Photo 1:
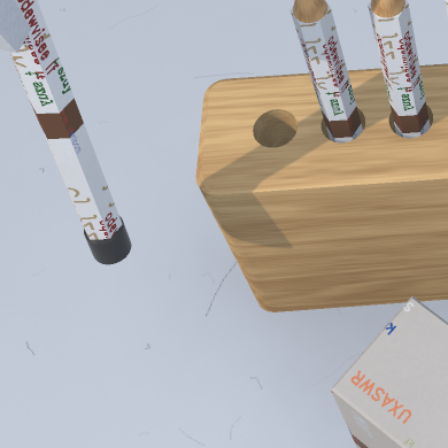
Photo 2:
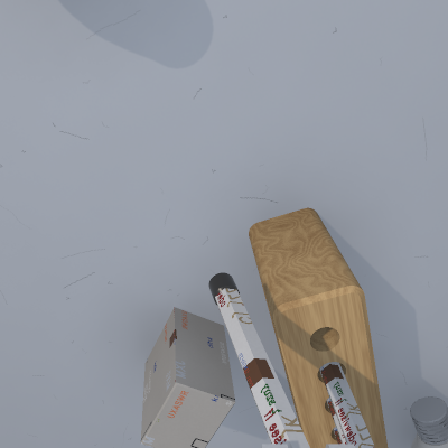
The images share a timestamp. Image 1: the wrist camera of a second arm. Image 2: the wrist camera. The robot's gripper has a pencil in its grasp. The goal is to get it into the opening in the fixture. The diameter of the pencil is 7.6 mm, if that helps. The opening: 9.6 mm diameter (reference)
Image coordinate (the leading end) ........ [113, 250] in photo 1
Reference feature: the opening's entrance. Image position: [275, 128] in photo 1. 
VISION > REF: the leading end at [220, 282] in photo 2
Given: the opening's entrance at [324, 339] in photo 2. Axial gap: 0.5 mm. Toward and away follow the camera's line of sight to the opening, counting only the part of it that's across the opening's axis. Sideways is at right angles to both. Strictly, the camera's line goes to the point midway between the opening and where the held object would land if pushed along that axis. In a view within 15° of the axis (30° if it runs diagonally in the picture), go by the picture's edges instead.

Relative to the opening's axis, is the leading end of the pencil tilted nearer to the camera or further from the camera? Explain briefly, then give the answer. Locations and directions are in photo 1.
Leading end at [113, 250]
50 mm back along its center line: [50, 96]
If it were straight, that would be at [26, 126]
The difference has a component of 18.5 px further from the camera
At about 4.64 px/mm, that's 18.5 / 4.64 = 4.0 mm
Its rear end leans asin(4.0 / 50) = 5° that way, so its leading end points nearer to the camera
=> nearer

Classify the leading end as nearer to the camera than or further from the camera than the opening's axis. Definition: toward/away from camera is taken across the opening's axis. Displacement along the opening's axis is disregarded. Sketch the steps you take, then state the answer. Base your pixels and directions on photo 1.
Photo 1: leading end at [113, 250], opening at [275, 128]
Photo 2: leading end at [220, 282], opening at [324, 339]
Let g be the gap along the axis, d the offset away from photo 1's camera, and s the offset to the right in photo 1
s ≈ -40.1 mm
In photo 1 it looks -11.8 mm out along the axis: 0.54 g + 0.83 d + 0.11 s = -11.8
In photo 2 it looks -27.2 mm out along the axis: 0.62 g - 0.26 d + 0.74 s = -27.2
Solving: g = 0.2 mm, d = -9.0 mm
=> nearer

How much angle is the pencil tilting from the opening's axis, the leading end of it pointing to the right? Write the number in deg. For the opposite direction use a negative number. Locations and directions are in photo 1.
-6
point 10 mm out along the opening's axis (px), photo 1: [266, 104]
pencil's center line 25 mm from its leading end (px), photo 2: [240, 329]
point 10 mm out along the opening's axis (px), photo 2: [332, 357]
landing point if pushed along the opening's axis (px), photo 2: [220, 281]
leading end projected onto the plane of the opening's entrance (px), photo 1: [113, 252]

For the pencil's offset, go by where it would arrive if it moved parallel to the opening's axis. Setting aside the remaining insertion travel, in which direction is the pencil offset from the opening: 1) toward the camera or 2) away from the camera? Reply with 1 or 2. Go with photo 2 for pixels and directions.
1

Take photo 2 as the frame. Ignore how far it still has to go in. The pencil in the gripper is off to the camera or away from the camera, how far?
To the camera, 32.2 mm.
